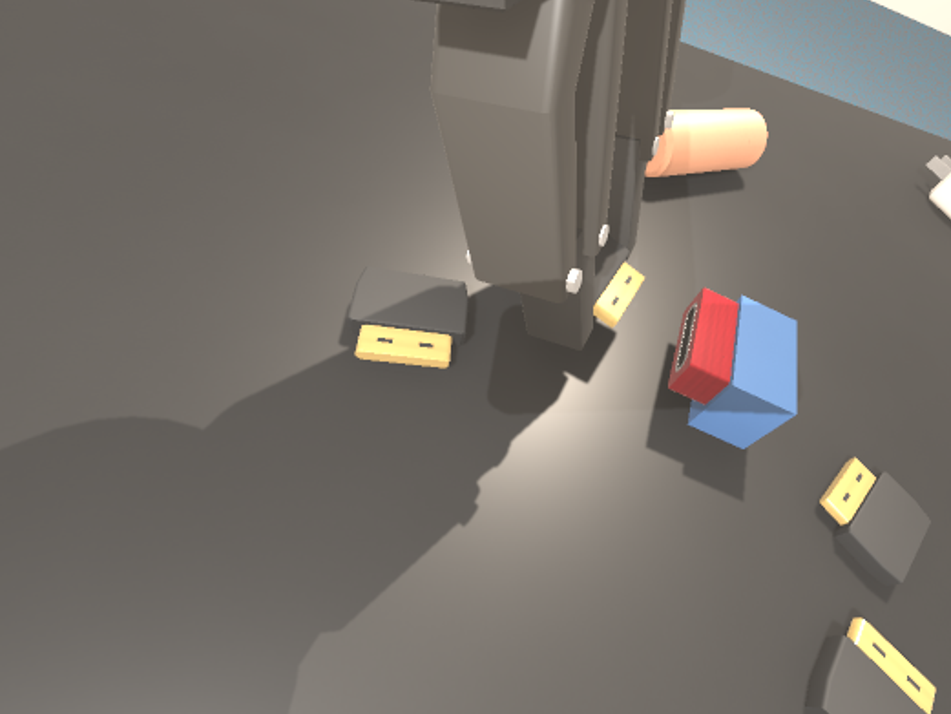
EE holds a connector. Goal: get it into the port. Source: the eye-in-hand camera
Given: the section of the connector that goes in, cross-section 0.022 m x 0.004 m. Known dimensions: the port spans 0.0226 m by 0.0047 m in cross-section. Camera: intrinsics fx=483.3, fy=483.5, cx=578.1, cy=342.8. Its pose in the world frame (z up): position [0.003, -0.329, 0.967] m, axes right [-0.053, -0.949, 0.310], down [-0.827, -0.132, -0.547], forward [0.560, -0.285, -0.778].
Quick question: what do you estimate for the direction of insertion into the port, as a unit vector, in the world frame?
[-0.35, -0.94, 0.00]
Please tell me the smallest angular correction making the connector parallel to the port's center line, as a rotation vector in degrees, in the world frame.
[-6, 2, 10]
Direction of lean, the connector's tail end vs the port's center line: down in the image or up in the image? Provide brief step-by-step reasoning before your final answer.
Leading end at (629, 302)
10 mm back along its center line: (601, 281)
If it were straight, that would be at (597, 287)
The difference has a component of 7.1 px up in the image
At about 3.55 px/mm, that's 7.1 / 3.55 = 2.0 mm
Its tail end leans asin(2.0 / 10) = 12° that way, so its leading end points down in the image
Final answer: Up
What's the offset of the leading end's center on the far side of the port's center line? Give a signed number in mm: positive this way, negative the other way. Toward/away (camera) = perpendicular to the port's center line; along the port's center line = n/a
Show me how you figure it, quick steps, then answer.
Leading end at (629, 302), port at (686, 335)
Gap along the axis ≈ 18.7 mm
Pushed straight in, it lands at (687, 329)
Its miss has a component of 1.9 px away from the camera
Scale that way ≈ 0.92 px/mm
Offset = 1.9 / 0.92 = 2.1 mm
Final answer: 2.1
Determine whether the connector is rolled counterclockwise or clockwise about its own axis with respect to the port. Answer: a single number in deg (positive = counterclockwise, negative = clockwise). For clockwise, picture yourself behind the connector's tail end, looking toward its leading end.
-3
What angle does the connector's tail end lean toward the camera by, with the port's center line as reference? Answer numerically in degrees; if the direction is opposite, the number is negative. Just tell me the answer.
-2
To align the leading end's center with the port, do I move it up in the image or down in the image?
Down
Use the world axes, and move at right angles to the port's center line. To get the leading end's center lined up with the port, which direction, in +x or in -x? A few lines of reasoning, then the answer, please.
Move down in the image ≈ 1.9 mm, along [-0.66, 0.25, -0.71]
Move away from the camera ≈ -2.1 mm, along [0.67, -0.25, -0.70]
x: 1.9 × -0.66 + -2.1 × 0.67 = -2.7 mm
Final answer: -x
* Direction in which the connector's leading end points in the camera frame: [0.81, 0.59, 0.06]
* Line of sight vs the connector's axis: 85°
